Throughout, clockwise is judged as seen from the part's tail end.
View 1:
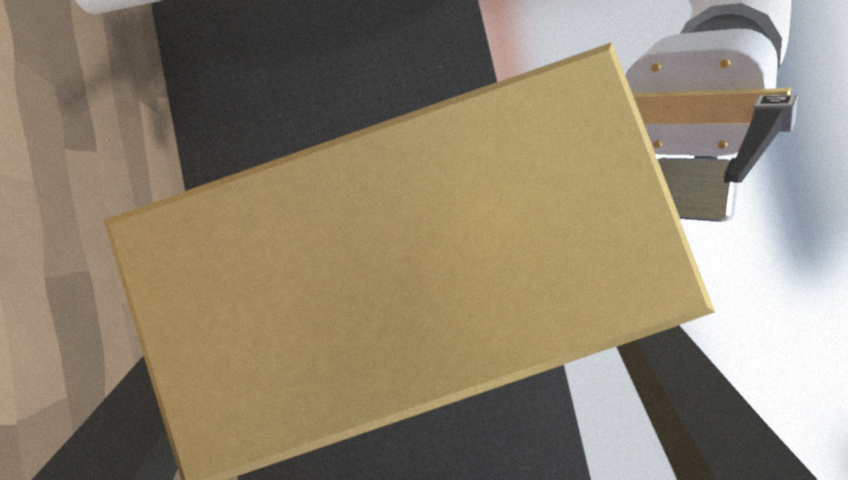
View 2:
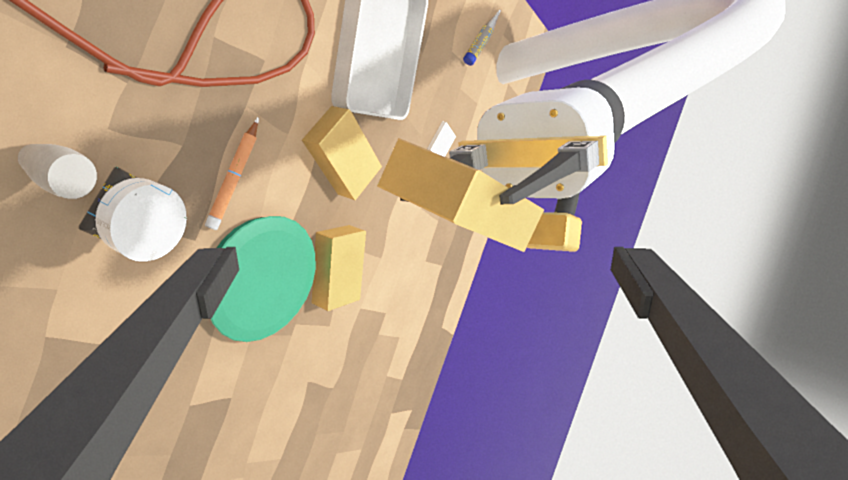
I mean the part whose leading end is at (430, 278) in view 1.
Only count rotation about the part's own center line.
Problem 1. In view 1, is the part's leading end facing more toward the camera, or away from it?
away
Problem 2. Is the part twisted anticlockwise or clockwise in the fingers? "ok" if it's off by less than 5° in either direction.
anticlockwise
